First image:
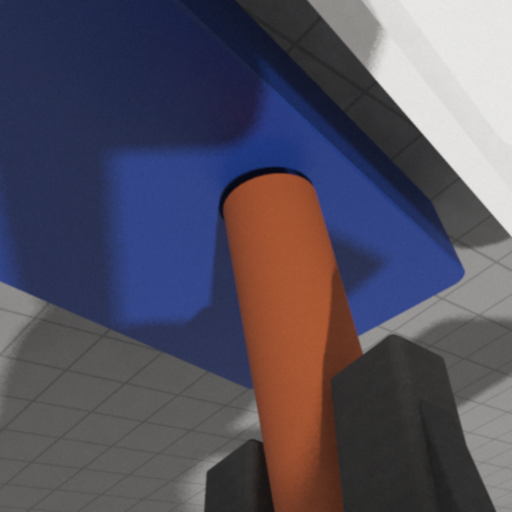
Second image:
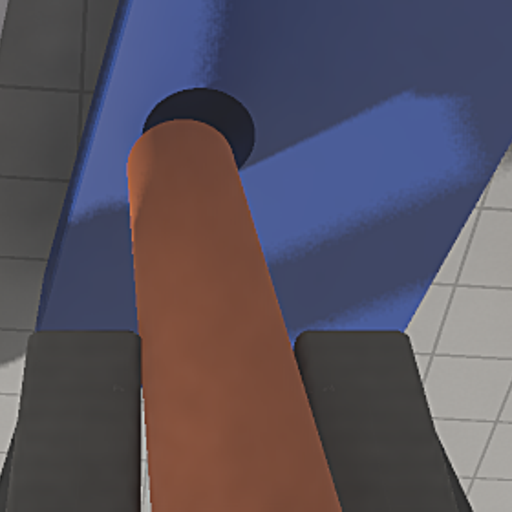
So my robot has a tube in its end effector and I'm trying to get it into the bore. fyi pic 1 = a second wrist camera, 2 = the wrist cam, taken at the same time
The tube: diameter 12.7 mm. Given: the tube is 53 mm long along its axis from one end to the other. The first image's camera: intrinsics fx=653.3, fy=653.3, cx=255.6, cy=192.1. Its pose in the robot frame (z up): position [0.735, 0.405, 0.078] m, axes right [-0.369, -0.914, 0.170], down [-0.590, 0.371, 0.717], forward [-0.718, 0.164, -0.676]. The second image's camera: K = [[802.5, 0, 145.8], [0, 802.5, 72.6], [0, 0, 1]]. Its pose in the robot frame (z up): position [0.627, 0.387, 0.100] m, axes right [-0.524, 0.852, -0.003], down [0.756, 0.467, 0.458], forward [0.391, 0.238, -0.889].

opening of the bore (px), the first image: (267, 202)
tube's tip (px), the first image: (270, 205)
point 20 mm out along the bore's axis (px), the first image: (297, 323)
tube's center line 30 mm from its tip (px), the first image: (321, 426)
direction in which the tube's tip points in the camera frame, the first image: [-0.17, -0.77, 0.62]
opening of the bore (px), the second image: (198, 137)
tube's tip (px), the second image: (180, 166)
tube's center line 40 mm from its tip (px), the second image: (233, 452)
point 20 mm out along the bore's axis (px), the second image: (209, 244)
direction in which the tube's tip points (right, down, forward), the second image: [-0.06, -0.42, 0.91]
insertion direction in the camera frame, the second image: [0.00, -0.46, 0.89]
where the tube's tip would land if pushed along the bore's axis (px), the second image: (179, 151)
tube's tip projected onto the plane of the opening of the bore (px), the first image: (265, 187)
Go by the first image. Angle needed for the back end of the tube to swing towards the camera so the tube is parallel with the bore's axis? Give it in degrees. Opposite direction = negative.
4
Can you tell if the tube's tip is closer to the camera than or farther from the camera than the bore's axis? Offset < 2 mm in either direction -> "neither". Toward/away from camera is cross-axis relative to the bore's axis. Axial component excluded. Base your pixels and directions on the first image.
closer
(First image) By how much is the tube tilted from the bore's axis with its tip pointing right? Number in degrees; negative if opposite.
1
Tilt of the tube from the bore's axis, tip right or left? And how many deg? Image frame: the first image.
right, 1°
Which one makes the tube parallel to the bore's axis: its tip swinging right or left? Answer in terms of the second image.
right
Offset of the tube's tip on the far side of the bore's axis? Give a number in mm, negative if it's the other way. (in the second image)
2
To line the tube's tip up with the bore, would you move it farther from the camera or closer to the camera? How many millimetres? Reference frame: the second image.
closer, 2 mm
